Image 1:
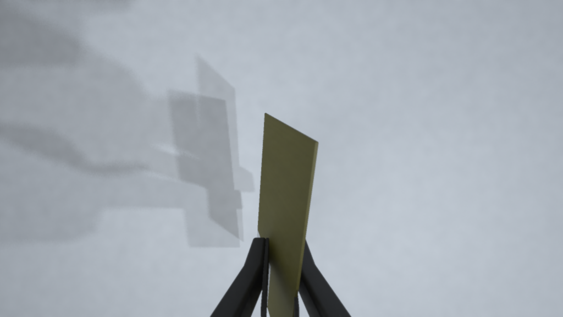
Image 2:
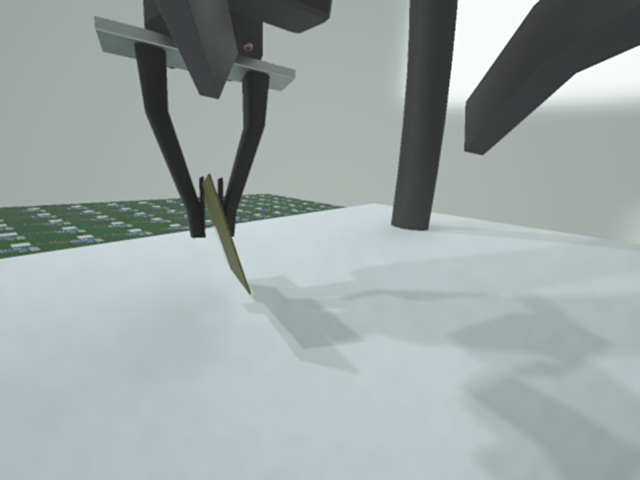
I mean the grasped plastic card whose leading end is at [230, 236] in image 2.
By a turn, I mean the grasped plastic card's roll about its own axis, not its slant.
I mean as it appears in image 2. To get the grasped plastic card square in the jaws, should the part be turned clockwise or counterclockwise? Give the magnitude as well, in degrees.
Clockwise, 16.8°
